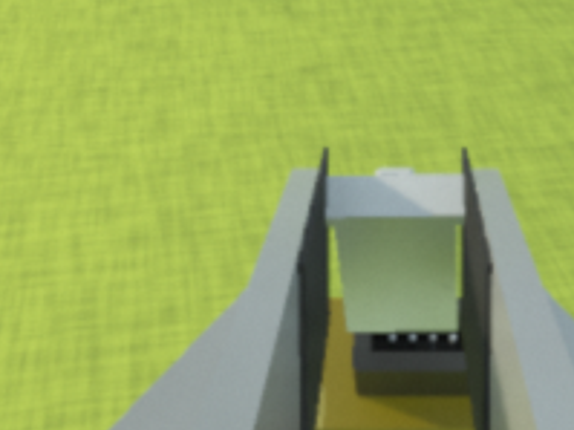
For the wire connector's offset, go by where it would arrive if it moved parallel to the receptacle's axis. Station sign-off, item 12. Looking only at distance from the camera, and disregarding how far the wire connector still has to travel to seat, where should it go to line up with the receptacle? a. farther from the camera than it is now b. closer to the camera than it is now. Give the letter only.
a
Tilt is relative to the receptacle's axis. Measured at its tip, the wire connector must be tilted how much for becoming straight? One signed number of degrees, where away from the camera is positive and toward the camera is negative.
+8°
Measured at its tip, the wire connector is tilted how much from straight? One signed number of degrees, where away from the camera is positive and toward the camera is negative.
-8°
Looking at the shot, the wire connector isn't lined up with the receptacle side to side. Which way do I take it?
Right
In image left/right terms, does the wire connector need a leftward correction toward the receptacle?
No
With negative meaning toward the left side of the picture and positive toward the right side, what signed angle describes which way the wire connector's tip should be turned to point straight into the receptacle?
-2°
